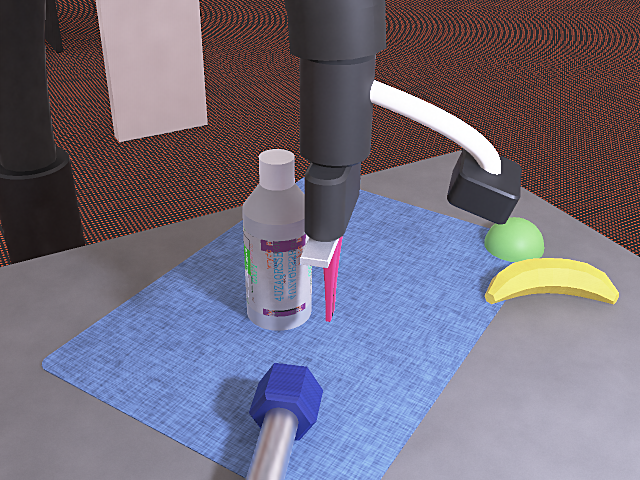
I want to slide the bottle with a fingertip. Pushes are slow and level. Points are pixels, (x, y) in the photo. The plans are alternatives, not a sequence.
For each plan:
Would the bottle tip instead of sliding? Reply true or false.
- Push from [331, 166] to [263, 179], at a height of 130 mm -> true
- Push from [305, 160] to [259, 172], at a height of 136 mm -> true
